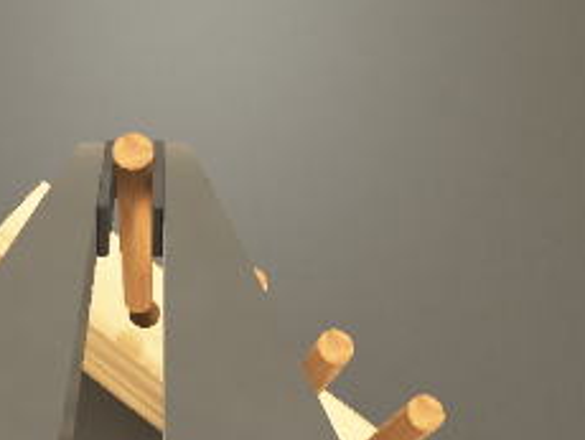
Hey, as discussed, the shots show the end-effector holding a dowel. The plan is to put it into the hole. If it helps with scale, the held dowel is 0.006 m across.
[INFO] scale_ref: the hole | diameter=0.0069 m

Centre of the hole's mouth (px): (144, 312)
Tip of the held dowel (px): (138, 299)
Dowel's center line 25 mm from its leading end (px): (136, 254)
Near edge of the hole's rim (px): (140, 327)
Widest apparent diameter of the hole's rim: 32 px
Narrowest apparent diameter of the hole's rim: 30 px
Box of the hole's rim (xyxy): [128, 297, 160, 328]
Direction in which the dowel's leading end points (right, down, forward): [0.00, 0.43, 0.90]
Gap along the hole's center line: 7.5 mm
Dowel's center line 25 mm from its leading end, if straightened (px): (149, 251)
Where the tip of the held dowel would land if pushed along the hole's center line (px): (135, 311)
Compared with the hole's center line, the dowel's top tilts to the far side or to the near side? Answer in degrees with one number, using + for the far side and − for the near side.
-3
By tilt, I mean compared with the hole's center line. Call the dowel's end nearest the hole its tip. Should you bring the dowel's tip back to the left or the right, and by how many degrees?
The left, 5°
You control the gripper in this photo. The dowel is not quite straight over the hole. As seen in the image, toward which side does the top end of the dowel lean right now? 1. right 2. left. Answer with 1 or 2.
2
